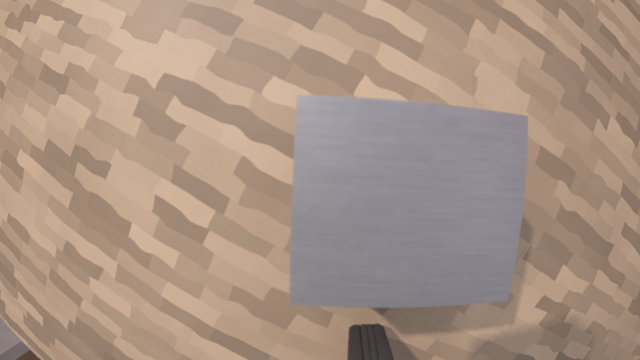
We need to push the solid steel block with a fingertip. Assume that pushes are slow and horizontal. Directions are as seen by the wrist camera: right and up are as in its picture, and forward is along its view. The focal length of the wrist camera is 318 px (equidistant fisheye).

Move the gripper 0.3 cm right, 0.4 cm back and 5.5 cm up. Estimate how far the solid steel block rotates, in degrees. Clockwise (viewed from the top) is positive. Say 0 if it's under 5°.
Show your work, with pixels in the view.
The push goes from (365, 327) to (380, 198).
In the view, it goes mostly up.
The center of mass is at (392, 194). Projected to the push's height, it's at (379, 187).
The push's line passes through the center of mass.
Pushing up, through the center of mass, slides it with almost no turn.
Answer: 0
